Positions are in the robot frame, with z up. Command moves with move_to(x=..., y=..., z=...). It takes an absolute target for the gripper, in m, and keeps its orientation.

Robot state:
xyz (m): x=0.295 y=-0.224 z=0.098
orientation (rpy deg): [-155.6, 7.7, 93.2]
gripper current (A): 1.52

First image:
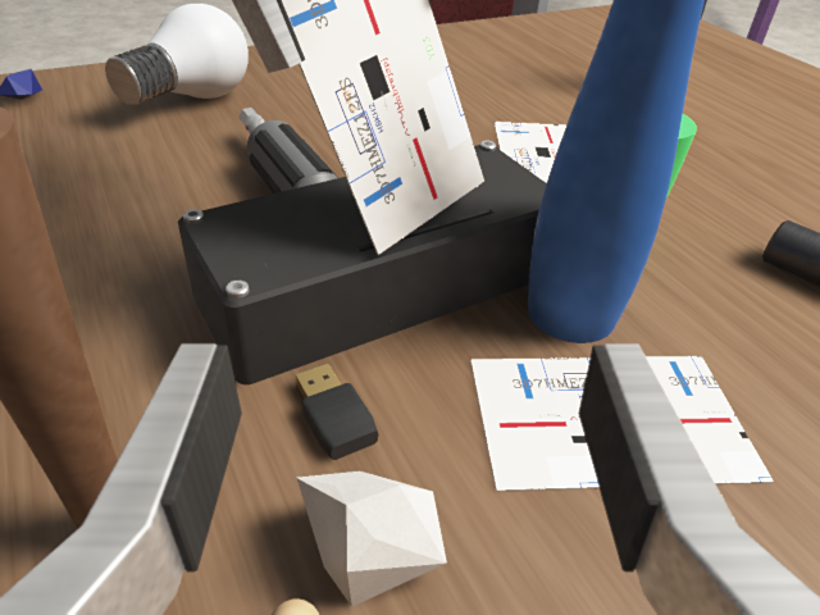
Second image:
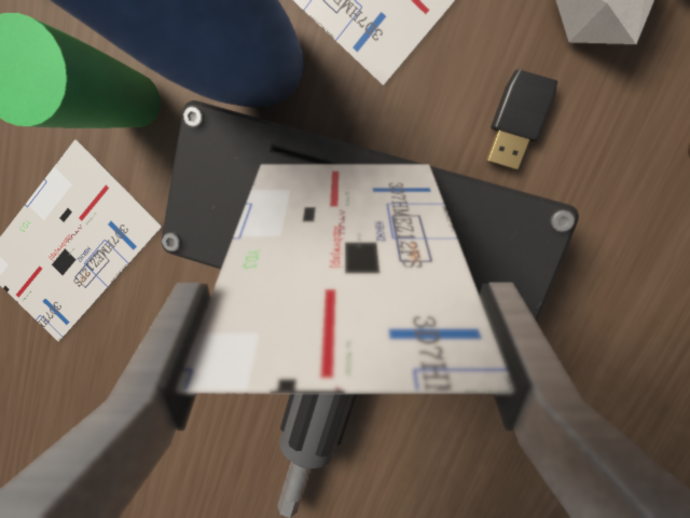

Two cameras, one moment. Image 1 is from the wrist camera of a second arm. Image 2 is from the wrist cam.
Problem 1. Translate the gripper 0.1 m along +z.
move_to(x=0.295, y=-0.224, z=0.198)
